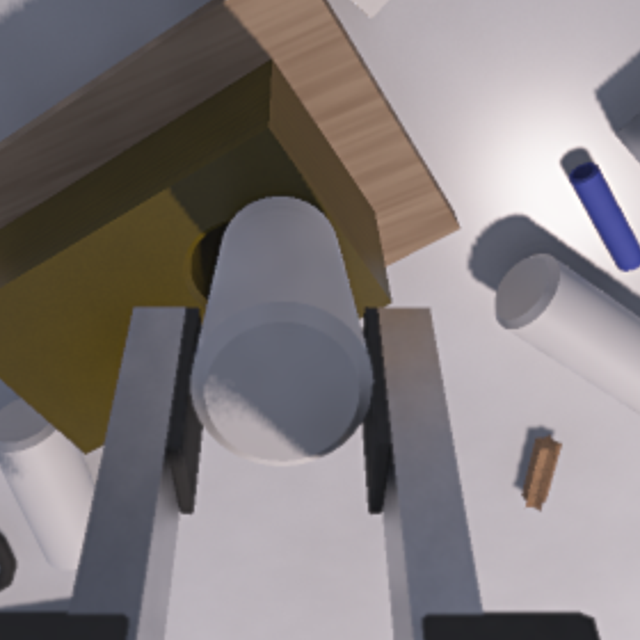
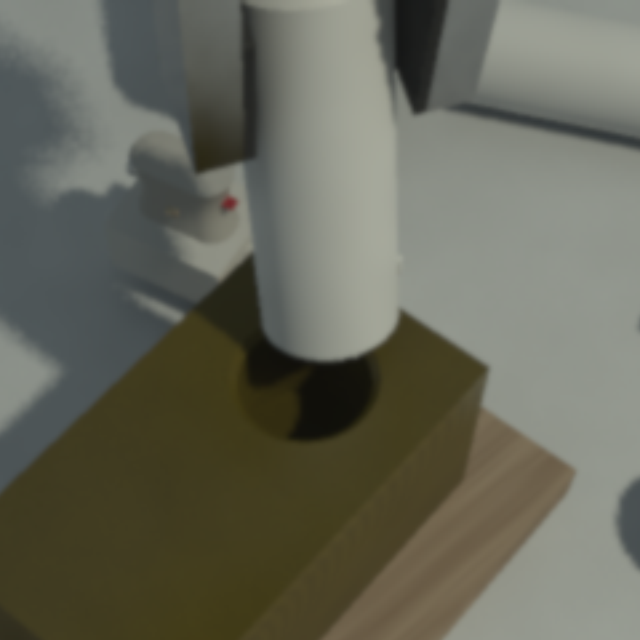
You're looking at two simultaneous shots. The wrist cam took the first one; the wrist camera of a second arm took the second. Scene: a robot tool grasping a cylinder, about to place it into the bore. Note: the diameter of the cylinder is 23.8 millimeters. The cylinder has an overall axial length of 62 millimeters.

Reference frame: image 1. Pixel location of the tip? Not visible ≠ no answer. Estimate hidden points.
(279, 251)
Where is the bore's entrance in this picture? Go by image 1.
(246, 273)
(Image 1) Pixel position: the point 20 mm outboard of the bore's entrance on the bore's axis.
(241, 332)
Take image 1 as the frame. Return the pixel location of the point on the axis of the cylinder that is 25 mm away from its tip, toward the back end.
(280, 293)
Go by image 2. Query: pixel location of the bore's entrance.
(304, 377)
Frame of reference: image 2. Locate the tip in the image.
(330, 324)
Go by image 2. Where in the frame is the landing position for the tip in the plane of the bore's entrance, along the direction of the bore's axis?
(330, 334)
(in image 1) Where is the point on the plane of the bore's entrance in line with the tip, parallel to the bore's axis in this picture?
(280, 243)
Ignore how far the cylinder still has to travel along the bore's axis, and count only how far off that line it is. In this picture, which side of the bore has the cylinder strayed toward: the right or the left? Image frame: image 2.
It has strayed toward the right.
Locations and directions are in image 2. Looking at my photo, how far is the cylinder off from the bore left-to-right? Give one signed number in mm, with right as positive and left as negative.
+4.6 mm
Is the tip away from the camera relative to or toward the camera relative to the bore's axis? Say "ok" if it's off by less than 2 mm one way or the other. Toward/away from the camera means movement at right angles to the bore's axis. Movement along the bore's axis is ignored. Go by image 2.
Away
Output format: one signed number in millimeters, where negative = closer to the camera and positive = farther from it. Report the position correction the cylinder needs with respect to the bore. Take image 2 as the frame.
-9.2
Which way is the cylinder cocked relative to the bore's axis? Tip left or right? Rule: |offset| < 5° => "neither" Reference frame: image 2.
neither
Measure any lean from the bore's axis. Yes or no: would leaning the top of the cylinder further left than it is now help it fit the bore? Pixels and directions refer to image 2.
no
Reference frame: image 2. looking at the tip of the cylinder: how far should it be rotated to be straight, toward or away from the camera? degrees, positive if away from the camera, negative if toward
+15°
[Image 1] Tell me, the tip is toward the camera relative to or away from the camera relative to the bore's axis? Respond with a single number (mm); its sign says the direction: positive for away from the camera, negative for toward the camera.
-7.8
